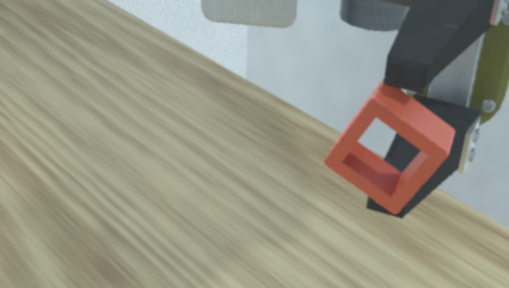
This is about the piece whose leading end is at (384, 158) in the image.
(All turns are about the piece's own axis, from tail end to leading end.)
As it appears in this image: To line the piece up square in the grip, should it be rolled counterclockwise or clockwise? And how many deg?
counterclockwise, 27°
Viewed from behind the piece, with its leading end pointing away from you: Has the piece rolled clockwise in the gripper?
no
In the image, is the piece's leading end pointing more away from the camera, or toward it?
toward
